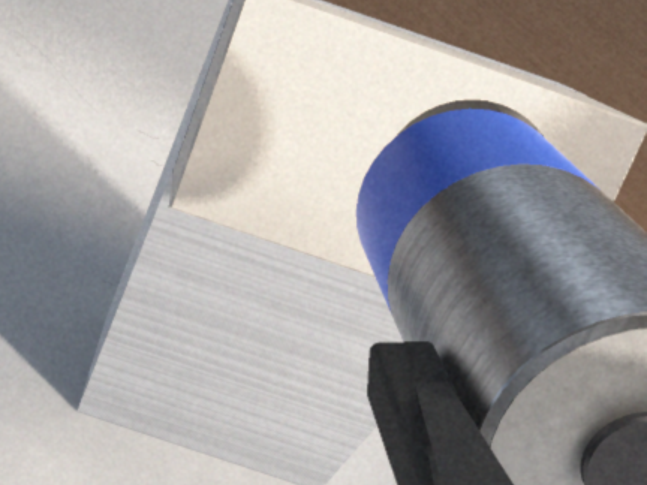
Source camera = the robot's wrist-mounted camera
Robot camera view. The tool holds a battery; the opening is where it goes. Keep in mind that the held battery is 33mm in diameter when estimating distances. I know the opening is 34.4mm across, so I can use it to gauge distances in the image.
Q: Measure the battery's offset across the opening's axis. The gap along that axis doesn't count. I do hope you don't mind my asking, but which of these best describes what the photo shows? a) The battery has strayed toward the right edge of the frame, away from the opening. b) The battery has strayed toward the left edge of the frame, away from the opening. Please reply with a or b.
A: b
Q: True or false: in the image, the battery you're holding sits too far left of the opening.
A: True
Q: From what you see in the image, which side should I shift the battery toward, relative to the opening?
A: The right
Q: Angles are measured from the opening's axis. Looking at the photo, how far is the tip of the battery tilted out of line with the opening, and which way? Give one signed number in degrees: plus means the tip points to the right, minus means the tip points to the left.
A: -3°
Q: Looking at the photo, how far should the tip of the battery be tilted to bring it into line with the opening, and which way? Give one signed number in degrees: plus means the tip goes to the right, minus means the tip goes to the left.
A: 3°
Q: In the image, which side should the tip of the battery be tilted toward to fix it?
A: Right
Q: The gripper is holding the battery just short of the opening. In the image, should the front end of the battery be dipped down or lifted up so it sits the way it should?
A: down
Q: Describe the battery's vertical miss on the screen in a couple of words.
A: Too far up
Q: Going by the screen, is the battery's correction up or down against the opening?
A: The correction is down on the screen.
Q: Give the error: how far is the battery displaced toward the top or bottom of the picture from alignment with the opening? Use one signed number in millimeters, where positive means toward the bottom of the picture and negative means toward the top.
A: -5.8 mm
